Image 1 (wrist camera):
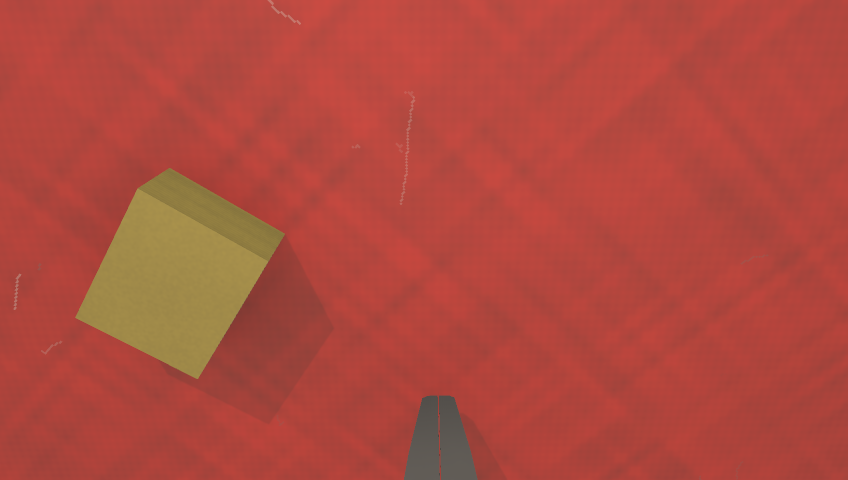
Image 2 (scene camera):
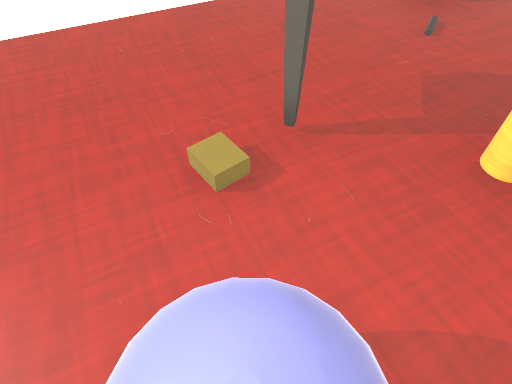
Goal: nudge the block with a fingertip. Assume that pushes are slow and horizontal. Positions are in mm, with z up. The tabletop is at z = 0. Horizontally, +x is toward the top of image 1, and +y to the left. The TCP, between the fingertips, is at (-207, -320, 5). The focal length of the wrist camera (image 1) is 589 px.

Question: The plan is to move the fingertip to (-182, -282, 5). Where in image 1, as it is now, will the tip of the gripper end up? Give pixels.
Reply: (221, 291)

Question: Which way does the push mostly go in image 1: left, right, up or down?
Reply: left

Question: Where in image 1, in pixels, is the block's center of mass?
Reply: (183, 274)

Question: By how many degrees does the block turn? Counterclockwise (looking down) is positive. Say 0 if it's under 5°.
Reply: 0

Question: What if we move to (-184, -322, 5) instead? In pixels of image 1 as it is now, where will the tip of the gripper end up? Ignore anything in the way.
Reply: (450, 300)

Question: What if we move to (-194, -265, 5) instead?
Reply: (138, 349)
